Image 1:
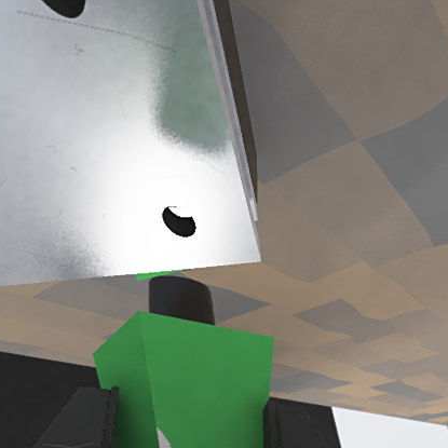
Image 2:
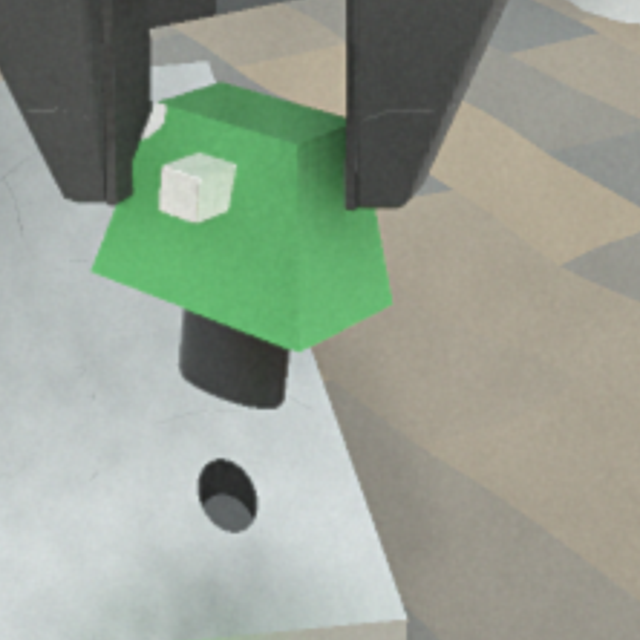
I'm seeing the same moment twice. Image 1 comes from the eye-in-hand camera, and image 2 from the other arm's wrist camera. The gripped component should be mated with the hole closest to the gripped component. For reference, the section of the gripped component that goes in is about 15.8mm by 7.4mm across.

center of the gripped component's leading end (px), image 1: (180, 286)
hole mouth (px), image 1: (179, 222)
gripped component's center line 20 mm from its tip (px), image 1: (187, 377)
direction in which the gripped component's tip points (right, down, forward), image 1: [-0.11, -0.74, 0.66]
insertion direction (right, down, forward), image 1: [-0.01, -0.83, 0.56]
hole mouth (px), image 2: (227, 494)
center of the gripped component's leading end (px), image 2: (230, 387)
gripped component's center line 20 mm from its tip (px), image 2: (244, 239)
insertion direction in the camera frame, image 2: [0.08, 0.84, 0.54]
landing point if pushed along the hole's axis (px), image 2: (232, 492)
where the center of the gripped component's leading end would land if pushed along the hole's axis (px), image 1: (181, 221)
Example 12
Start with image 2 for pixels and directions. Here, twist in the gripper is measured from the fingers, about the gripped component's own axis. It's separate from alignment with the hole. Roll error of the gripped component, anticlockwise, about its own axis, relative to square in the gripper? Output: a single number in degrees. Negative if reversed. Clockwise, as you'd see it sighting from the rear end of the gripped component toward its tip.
-23.6
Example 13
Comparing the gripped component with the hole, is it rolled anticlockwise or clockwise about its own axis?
anticlockwise
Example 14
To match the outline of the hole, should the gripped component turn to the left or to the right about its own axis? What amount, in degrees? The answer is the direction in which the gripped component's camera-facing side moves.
44.1° left
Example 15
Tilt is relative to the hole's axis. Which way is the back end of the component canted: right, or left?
It's canted right.
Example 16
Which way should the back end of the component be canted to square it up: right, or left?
It should be canted left.
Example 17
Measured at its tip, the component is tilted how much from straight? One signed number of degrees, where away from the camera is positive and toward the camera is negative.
-7.2°
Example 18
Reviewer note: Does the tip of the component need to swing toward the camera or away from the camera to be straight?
The tip needs to swing 7.2° away from the camera.
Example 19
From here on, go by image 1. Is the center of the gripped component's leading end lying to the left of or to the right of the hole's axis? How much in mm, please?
0.6 mm right
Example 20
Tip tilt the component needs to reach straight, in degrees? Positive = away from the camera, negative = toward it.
-7.9°
